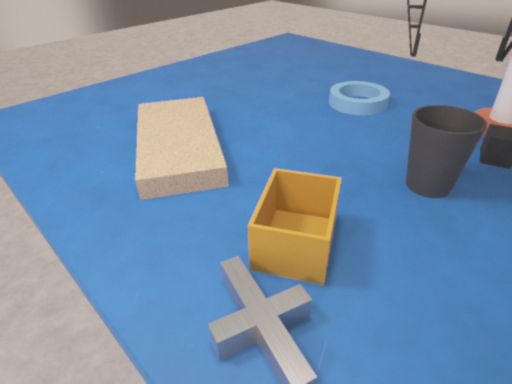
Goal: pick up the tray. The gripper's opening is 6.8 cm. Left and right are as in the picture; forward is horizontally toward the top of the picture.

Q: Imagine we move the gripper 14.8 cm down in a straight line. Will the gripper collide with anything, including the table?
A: No.
